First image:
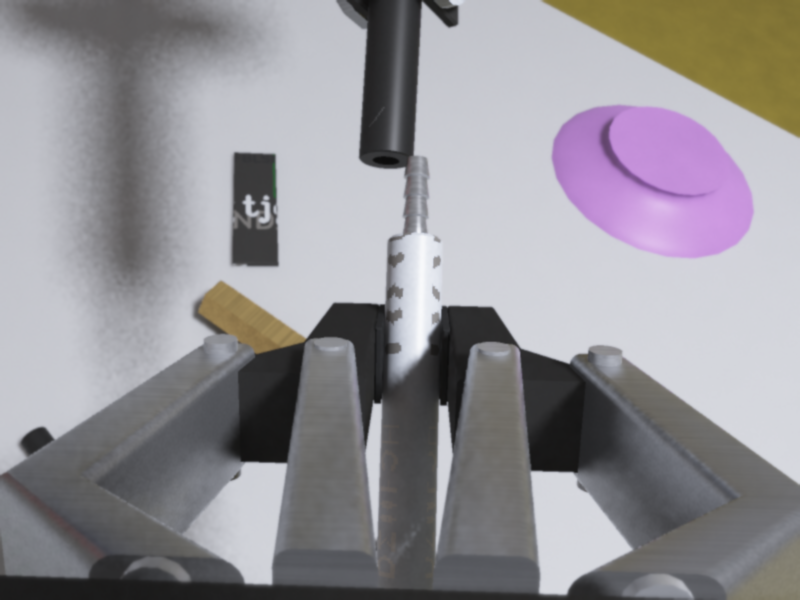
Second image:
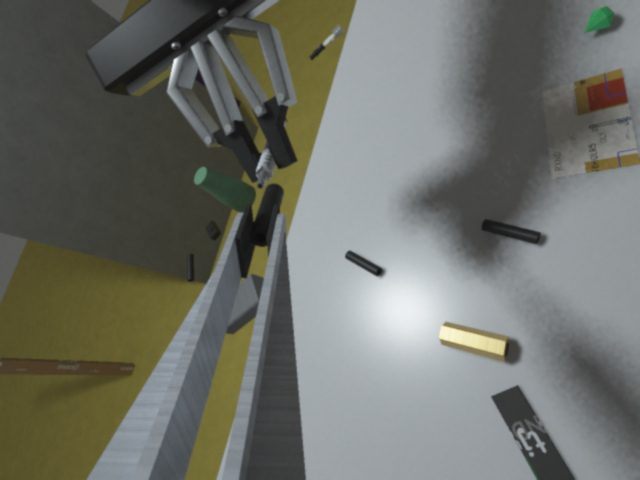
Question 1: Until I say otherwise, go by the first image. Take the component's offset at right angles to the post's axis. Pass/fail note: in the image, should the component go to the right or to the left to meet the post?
To the right

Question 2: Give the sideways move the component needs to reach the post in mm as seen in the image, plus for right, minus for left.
+5.7 mm

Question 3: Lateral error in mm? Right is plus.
-5.7 mm

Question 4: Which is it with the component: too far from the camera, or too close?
Too far from the camera, 6.0 mm.

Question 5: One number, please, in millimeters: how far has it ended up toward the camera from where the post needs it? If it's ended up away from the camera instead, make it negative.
-6.0 mm
